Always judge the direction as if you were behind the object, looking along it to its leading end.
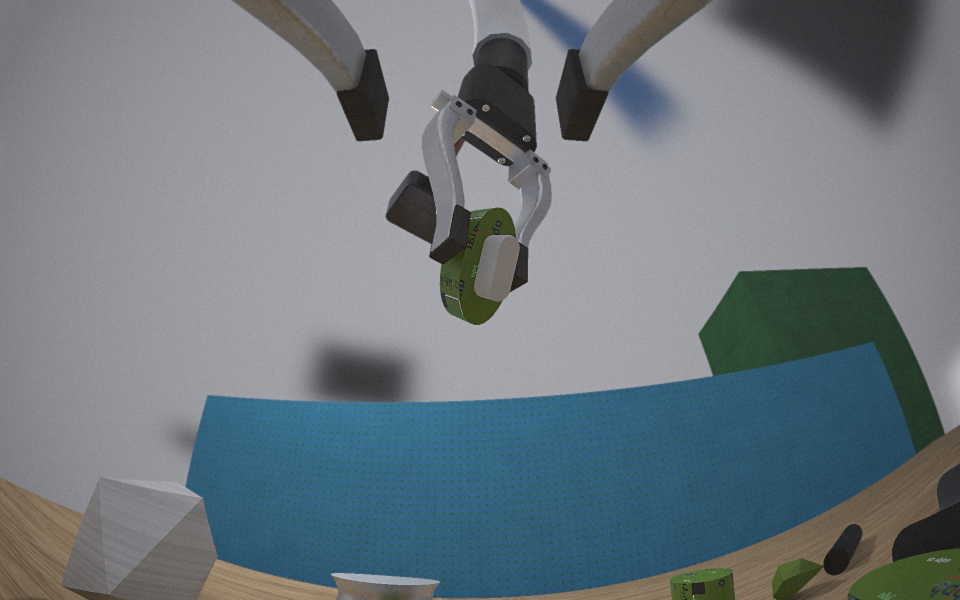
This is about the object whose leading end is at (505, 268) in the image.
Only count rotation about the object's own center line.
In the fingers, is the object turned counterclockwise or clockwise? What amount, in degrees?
clockwise, 13°
